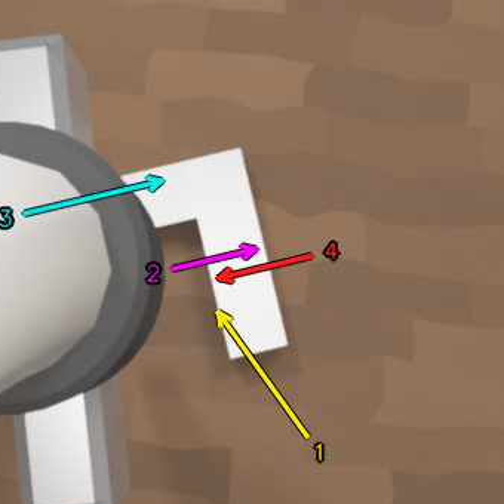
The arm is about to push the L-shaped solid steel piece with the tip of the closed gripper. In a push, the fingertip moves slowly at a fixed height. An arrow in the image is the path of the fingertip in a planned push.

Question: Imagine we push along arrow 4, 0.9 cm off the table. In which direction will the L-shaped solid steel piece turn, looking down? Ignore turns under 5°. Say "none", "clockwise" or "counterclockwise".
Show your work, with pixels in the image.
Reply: The push goes from [310, 256] to [219, 278].
In the image, it goes mostly left.
The center of mass is at [213, 239].
The push's line passes below the center of mass.
Pushing left, below the center of mass, turns it clockwise.
Answer: clockwise
